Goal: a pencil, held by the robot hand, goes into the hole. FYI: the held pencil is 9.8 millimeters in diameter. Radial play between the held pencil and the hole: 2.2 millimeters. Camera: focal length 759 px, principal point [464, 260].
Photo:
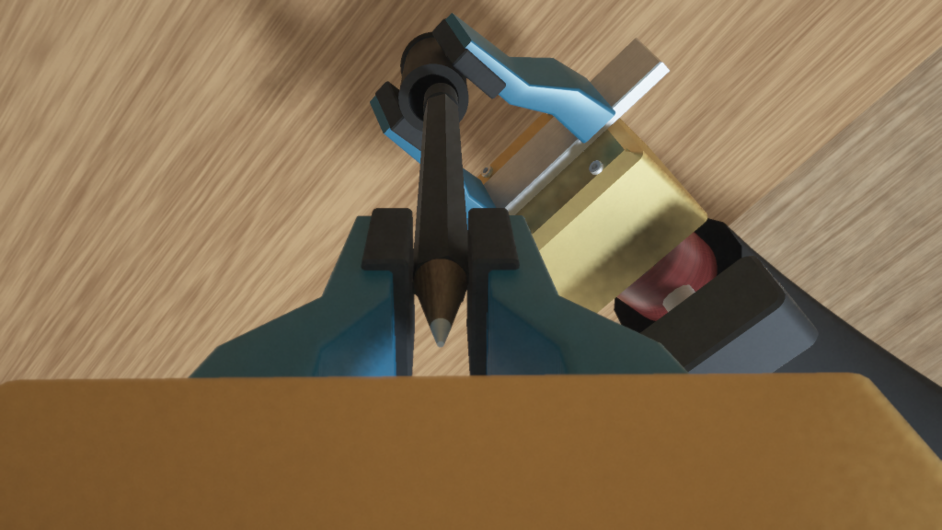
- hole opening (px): [433, 99]
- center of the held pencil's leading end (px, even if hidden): [440, 98]
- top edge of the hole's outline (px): [433, 75]
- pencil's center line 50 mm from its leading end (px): [440, 151]
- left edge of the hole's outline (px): [409, 99]
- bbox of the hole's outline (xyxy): [409, 75, 457, 122]
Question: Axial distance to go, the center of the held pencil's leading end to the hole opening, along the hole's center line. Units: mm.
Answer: Hard to tell when looking along the axis: probably 0 to 16 mm. A look from the side would help.
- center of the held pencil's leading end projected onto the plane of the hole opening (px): [440, 98]
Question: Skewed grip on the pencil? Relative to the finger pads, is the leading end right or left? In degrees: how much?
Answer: 0°
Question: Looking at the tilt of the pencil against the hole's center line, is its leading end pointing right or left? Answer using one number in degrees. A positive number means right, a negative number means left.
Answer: 0
